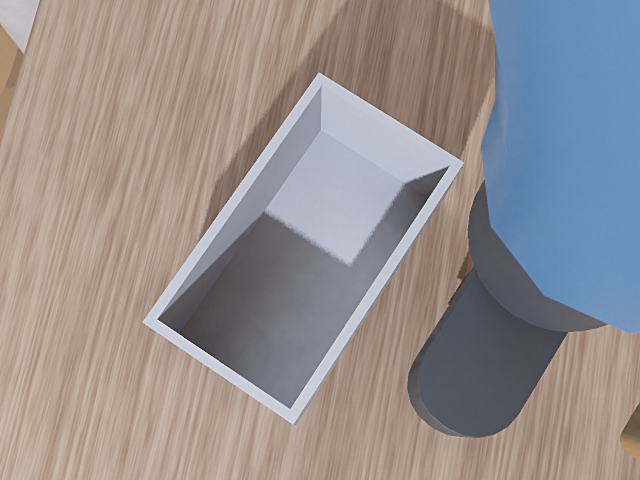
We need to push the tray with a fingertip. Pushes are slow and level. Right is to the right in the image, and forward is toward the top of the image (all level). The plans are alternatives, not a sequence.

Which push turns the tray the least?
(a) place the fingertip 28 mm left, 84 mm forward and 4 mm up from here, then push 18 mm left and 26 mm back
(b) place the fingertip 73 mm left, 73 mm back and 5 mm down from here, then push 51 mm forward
(a)

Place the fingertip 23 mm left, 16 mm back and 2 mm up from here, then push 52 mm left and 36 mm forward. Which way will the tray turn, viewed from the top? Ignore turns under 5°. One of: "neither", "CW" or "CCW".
neither

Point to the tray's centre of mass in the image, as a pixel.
[307, 257]

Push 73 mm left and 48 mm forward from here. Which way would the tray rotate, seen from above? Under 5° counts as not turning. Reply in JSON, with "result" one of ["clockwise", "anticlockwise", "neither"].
{"result": "anticlockwise"}

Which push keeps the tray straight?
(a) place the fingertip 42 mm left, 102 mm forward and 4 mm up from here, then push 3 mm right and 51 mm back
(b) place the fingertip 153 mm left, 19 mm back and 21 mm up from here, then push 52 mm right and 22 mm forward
(b)

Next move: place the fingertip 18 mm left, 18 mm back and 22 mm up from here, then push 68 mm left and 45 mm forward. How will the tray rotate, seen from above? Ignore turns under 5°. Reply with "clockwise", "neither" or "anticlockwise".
neither

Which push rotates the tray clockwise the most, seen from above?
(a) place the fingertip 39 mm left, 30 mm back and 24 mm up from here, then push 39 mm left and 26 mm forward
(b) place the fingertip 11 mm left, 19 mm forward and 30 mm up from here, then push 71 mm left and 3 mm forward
(a)

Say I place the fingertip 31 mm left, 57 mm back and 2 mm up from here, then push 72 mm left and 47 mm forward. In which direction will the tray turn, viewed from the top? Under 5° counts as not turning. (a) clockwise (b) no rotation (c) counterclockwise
a

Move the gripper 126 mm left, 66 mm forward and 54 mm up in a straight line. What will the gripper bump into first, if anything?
The tray

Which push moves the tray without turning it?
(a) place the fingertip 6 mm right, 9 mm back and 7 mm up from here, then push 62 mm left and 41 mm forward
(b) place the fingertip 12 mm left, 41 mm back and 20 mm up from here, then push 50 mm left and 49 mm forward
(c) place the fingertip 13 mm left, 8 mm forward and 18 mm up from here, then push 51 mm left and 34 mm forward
(b)
